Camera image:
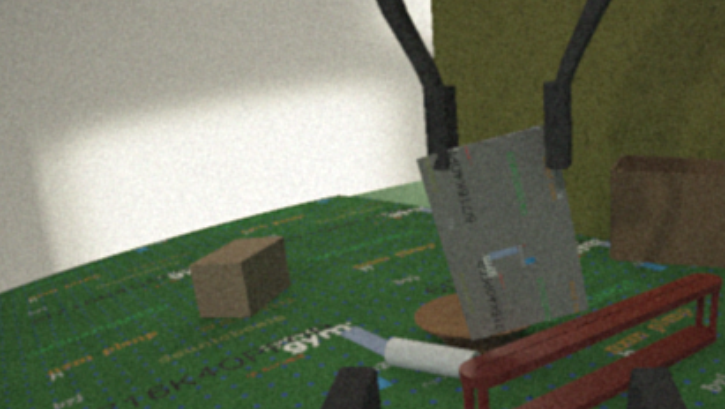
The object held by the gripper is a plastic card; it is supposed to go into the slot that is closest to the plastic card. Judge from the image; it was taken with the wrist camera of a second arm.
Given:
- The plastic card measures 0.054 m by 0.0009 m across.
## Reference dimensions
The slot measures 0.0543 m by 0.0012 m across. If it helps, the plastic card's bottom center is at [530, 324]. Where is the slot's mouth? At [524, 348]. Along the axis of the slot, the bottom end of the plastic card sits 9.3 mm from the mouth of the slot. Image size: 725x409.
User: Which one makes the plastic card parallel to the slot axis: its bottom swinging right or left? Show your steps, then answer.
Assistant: Bottom at [530, 324]
50 mm back along its center line: [505, 223]
If it were straight, that would be at [527, 214]
The difference has a component of 22.2 px left
At about 2.43 px/mm, that's 22.2 / 2.43 = 9.1 mm
Its upper end leans asin(9.1 / 50) = 10° that way, so its bottom points right
Answer: left
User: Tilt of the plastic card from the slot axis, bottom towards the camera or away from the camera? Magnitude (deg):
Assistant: 10° away
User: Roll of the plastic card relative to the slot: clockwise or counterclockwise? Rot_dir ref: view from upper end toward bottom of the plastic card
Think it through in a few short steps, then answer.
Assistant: Across its bottom, its midline runs from [474, 339] to [585, 309]
Matched to the slot, that would run from [487, 354] to [569, 297]
So it's rolled about 34° clockwise
Answer: clockwise
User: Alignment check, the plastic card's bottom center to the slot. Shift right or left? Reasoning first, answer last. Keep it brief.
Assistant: Bottom at [530, 324], slot at [524, 348]
Gap along the axis ≈ 9.3 mm
Pushed straight in, it lands at [530, 343]
Its miss has a component of 6.1 px right
Scale that way ≈ 2.23 px/mm
Offset = 6.1 / 2.23 = 2.7 mm
Answer: left
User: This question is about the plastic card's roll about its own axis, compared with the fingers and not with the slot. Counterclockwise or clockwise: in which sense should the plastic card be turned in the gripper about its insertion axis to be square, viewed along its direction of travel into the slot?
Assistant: Clockwise
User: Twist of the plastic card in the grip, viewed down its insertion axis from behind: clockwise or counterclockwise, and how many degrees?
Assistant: Counterclockwise 20°
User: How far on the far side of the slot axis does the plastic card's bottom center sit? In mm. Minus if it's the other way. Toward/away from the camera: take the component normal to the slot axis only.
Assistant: +4.9
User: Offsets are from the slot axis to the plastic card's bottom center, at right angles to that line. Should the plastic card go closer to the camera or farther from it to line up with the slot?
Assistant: Closer
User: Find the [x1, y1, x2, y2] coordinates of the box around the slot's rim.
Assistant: [478, 331, 566, 367]
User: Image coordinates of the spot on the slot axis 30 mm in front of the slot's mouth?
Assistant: [522, 284]
